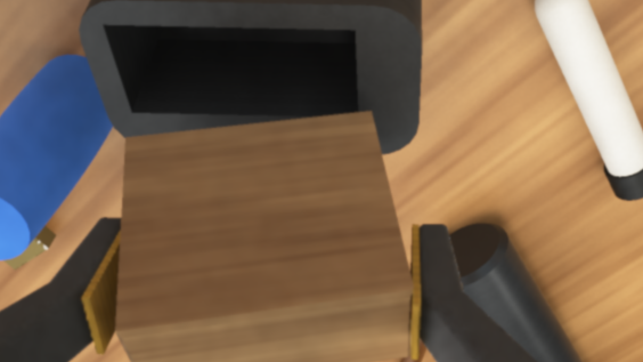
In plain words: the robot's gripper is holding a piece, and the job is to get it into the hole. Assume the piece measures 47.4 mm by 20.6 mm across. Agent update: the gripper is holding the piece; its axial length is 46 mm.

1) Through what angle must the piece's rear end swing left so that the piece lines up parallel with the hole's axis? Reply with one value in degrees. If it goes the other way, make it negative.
+11
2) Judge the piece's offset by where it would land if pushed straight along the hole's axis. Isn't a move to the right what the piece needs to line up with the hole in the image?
No
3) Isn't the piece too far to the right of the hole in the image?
Yes
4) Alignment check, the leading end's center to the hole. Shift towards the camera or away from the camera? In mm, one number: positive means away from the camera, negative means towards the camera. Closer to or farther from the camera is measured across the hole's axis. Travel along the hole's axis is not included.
-10.5
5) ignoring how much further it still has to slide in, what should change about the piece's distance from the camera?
make it closer
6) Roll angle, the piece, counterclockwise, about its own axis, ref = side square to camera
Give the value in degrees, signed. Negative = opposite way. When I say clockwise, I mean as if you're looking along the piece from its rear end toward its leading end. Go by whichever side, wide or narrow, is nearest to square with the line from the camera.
+3
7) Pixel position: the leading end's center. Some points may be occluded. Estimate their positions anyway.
(257, 158)
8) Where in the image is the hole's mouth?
(237, 73)
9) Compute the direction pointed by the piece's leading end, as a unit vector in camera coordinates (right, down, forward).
[-0.19, -0.77, 0.61]
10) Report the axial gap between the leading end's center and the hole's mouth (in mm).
12.0 mm
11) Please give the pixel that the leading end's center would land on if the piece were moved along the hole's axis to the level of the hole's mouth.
(264, 120)
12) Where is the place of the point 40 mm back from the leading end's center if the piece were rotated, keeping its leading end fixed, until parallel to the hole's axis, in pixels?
(227, 319)
